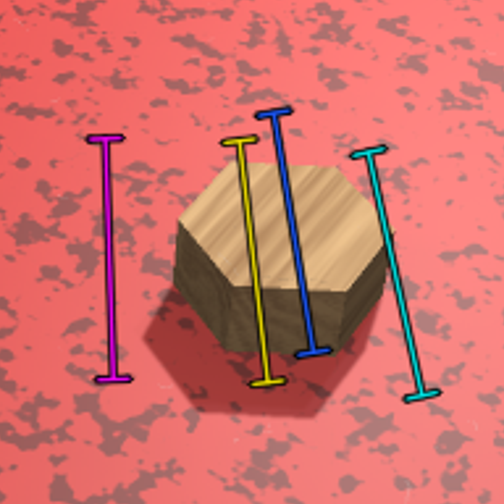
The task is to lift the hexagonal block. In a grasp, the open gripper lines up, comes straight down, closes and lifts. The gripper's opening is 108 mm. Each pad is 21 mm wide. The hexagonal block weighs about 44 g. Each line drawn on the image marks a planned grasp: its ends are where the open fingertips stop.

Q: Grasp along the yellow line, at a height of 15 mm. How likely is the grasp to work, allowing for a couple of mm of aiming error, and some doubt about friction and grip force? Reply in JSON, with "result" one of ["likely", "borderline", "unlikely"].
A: {"result": "likely"}
